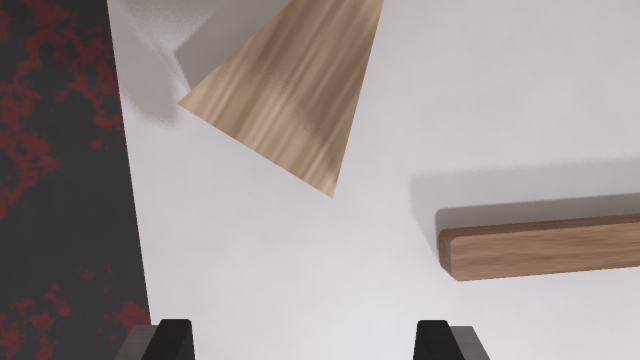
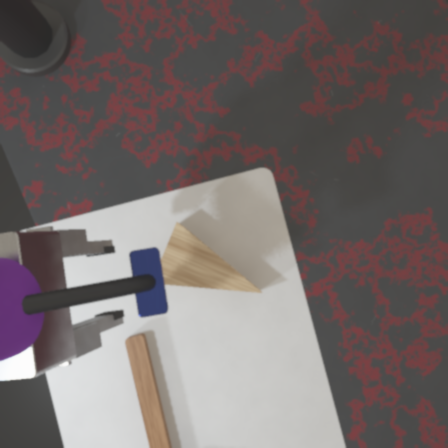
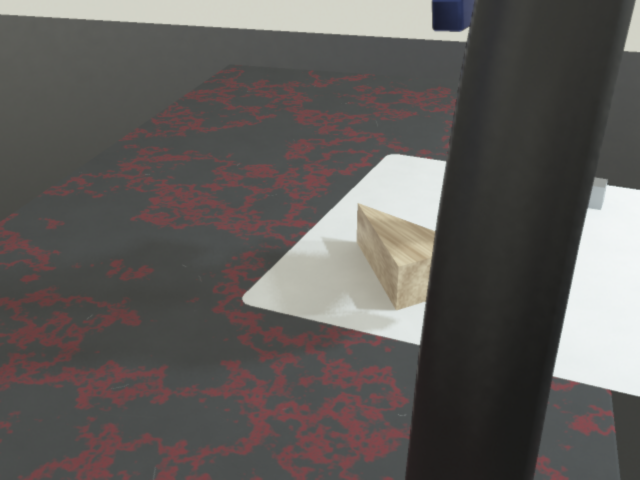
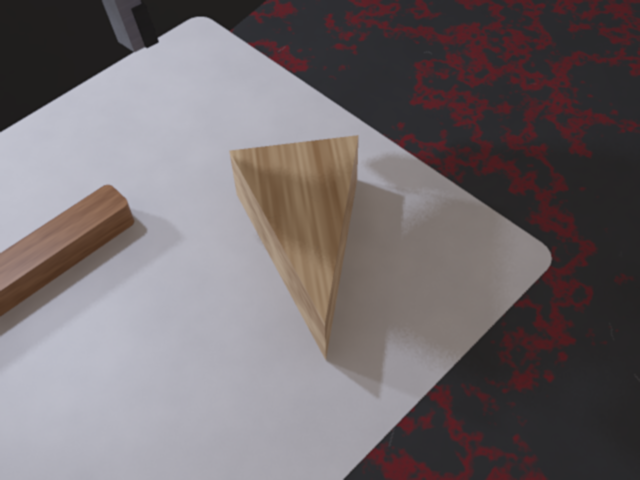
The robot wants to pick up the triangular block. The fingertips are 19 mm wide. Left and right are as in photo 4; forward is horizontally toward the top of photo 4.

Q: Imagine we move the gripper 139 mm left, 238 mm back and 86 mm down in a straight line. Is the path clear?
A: Yes
